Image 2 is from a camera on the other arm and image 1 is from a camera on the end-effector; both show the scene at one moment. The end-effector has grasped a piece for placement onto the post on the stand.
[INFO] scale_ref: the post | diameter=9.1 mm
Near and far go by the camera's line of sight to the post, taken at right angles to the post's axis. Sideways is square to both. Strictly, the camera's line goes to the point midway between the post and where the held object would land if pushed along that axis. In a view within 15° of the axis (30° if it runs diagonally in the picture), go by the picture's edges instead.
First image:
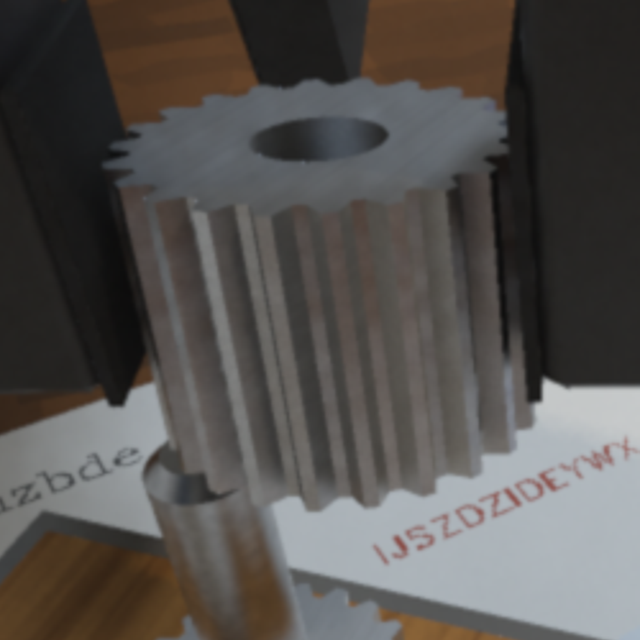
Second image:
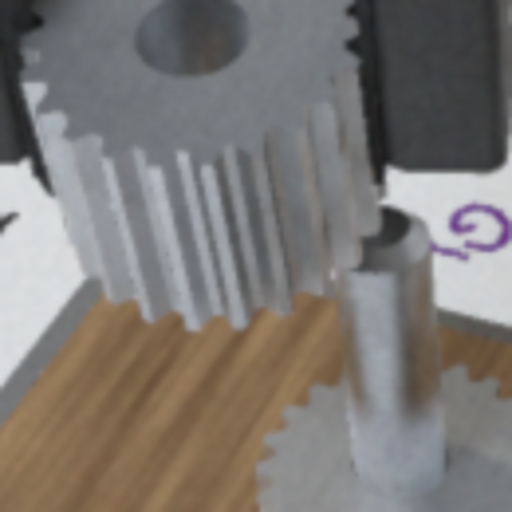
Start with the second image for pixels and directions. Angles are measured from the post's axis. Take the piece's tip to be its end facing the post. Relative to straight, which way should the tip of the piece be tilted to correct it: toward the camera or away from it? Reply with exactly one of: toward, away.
toward
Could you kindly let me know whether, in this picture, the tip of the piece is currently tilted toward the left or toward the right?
The tip is tilted toward the right.
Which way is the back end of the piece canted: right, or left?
It's canted left.
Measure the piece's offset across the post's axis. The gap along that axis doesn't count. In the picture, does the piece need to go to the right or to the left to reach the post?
It needs to go to the right.
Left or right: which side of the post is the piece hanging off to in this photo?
left
